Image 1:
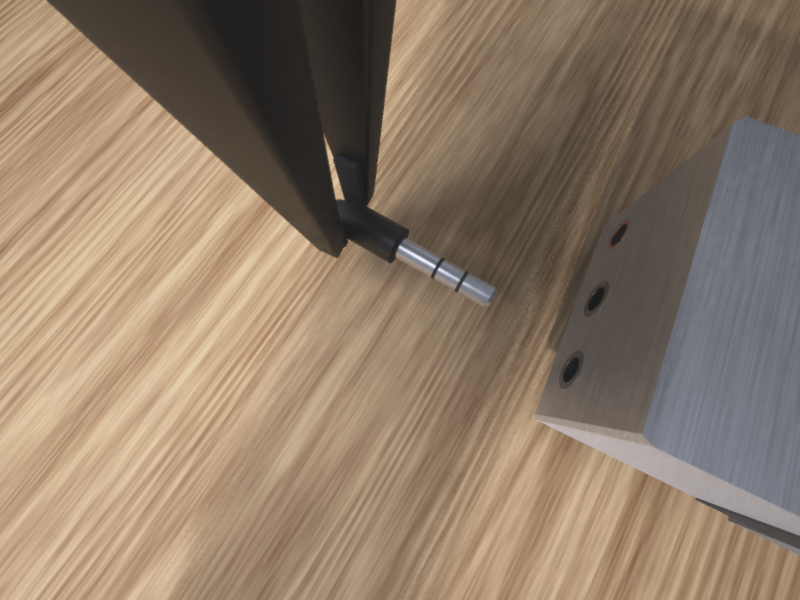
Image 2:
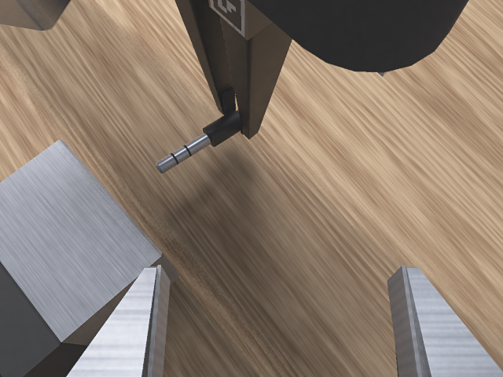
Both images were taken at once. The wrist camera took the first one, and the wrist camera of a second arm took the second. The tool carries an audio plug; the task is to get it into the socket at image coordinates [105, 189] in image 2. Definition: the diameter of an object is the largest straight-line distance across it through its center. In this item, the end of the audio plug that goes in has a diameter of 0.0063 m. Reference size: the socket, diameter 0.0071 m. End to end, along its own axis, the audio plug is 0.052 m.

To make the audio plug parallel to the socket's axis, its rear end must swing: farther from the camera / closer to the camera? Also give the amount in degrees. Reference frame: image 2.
0°

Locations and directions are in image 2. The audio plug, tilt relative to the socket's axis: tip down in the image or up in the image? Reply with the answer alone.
up

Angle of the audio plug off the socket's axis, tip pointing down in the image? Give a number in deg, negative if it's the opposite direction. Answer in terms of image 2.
-7

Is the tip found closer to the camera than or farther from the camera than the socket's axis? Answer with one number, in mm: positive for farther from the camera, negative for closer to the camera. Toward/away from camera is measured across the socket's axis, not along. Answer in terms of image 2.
-3.4

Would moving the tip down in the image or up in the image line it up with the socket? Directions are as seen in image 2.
up
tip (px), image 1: (492, 299)
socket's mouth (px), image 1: (570, 369)
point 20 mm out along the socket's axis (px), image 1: (498, 335)
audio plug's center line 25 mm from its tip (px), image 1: (413, 254)
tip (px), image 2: (157, 169)
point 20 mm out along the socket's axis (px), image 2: (138, 163)
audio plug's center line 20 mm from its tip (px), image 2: (192, 147)
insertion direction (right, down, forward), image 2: [-0.73, 0.64, -0.24]
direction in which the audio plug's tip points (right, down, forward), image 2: [-0.80, 0.54, -0.26]
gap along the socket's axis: 25.0 mm
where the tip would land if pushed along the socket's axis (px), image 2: (116, 202)
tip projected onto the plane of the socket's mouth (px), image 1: (581, 339)

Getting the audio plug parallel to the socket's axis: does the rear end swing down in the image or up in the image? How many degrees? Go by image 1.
5° down

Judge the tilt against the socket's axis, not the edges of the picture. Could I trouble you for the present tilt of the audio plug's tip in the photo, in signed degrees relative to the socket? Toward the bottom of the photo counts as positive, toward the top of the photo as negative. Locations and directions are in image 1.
+5°
